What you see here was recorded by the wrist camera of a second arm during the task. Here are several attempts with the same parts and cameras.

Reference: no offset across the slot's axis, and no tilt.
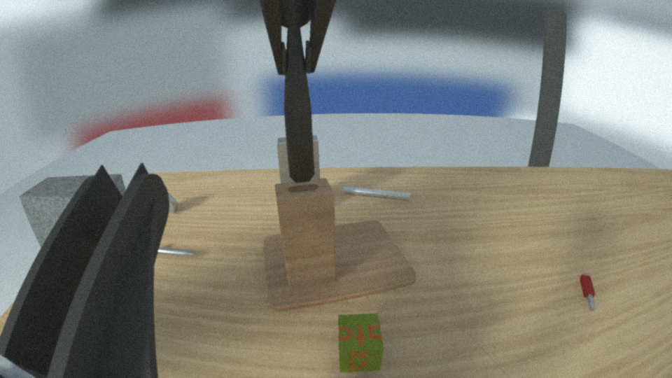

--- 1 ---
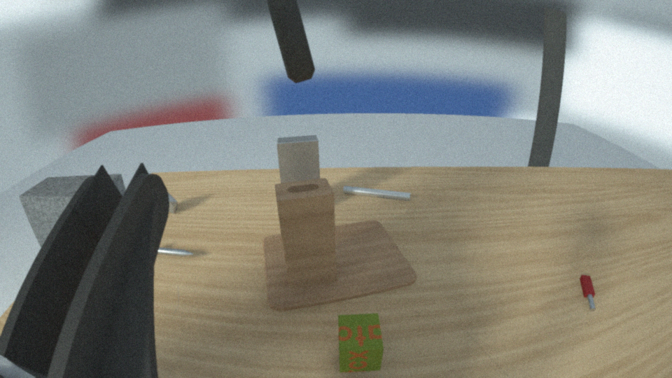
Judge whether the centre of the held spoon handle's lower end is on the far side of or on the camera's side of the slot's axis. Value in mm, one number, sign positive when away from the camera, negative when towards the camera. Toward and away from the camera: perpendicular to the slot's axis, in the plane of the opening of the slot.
-2

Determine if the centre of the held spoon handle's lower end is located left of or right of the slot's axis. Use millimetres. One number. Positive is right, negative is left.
4

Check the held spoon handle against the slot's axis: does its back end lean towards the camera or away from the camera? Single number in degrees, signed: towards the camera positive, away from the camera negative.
1.3

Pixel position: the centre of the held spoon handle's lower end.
(303, 80)
